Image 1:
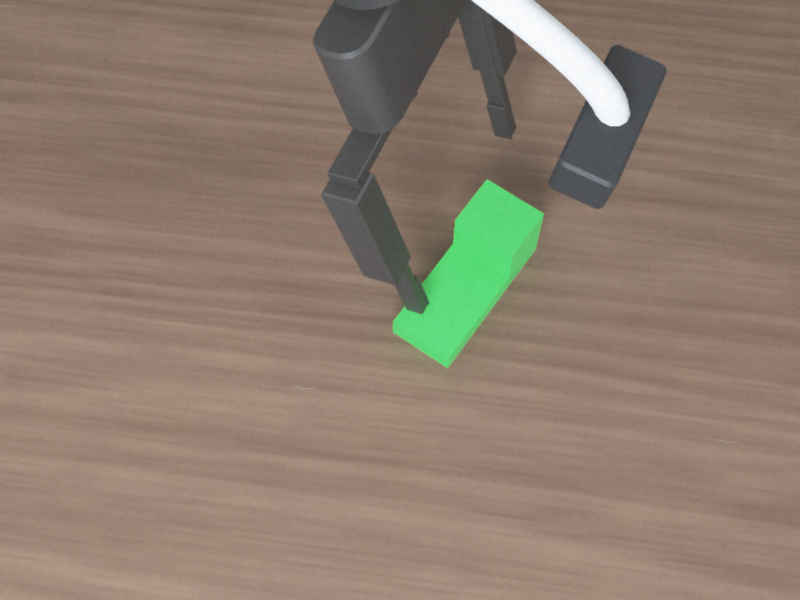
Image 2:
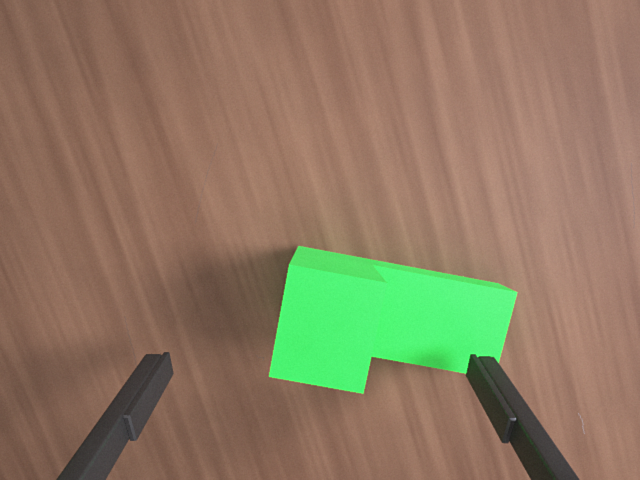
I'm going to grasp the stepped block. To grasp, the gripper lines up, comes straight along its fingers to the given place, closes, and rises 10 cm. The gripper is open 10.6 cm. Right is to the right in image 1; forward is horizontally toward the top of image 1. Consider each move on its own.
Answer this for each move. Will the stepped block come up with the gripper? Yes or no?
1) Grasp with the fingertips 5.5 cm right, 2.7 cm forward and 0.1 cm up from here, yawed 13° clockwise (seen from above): No
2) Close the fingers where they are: No
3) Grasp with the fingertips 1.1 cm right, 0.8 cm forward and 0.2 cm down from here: Yes
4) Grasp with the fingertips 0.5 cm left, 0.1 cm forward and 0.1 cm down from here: No
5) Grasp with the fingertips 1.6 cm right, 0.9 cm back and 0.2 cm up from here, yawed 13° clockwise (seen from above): Yes
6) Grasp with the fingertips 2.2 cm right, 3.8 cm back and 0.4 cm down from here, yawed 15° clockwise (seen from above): Yes
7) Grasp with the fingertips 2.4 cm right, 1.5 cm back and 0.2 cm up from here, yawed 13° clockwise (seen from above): Yes
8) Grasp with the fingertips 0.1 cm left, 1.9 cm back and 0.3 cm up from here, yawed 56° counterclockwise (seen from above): No
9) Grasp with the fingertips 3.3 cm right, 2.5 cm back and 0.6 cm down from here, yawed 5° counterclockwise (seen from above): Yes
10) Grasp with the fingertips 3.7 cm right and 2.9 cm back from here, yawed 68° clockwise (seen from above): No
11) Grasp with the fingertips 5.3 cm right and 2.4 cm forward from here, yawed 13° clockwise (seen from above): No
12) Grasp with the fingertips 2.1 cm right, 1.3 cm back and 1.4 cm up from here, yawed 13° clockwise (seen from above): Yes
